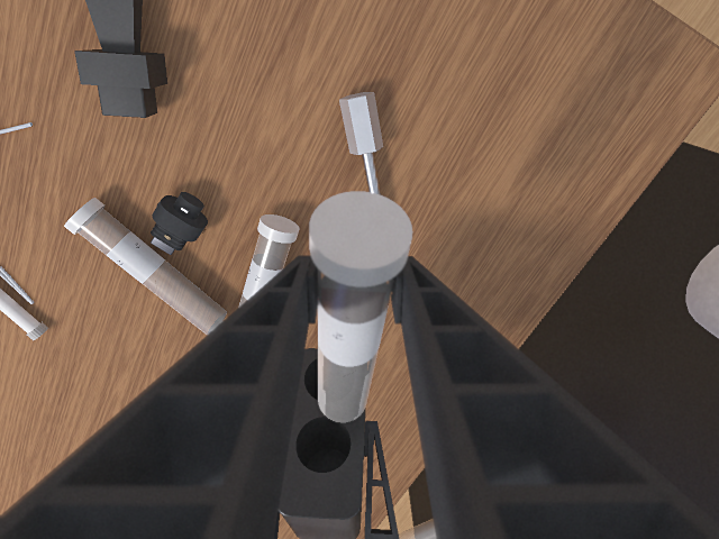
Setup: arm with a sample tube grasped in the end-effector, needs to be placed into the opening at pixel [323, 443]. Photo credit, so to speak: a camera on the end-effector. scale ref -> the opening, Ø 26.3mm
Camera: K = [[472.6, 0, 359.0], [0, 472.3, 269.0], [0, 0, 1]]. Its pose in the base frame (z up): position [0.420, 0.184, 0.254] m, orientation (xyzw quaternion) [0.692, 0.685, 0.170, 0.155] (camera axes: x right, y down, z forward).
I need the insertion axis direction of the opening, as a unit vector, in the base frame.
[0.89, 0.00, -0.45]
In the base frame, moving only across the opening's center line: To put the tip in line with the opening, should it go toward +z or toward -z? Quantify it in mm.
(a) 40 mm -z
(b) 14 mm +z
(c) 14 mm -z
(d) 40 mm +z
b
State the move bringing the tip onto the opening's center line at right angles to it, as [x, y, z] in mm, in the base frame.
[7.1, -9.5, 14.0]
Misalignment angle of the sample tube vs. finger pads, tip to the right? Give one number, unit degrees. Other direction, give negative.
-4
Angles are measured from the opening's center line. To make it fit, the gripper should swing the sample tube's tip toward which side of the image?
Right
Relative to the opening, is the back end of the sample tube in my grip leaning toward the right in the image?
Yes
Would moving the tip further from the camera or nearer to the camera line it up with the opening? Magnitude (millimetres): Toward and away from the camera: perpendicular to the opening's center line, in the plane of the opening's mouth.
nearer, 14 mm
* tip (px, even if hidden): (342, 399)
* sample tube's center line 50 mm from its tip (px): (347, 350)
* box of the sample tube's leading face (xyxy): [320, 378, 364, 420]
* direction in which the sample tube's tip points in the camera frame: [-0.07, 0.60, 0.80]
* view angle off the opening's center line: 17°
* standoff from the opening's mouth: 16 mm
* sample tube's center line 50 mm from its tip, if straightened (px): (339, 350)
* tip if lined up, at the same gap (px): (321, 433)
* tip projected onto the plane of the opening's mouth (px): (343, 411)
